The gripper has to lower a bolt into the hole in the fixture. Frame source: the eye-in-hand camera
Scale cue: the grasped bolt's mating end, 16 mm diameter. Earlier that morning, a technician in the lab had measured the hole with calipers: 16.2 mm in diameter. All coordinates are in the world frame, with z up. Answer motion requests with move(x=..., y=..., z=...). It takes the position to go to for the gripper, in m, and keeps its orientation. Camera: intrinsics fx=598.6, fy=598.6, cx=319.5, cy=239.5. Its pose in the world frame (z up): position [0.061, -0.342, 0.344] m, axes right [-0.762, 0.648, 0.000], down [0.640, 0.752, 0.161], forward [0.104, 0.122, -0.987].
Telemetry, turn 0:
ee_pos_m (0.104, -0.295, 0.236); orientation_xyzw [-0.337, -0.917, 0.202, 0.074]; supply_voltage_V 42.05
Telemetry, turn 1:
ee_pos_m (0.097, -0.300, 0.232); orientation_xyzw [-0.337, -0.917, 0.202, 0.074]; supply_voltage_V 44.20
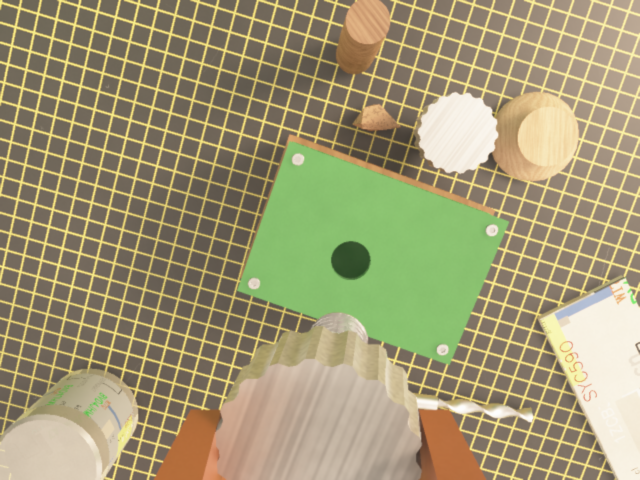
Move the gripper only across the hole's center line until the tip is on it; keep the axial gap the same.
move(x=0.088, y=-0.298, z=0.232)
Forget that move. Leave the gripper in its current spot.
move(x=0.097, y=-0.300, z=0.232)
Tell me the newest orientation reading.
[-0.337, -0.917, 0.202, 0.074]
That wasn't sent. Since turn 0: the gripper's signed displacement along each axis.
(-0.007, -0.005, -0.004)
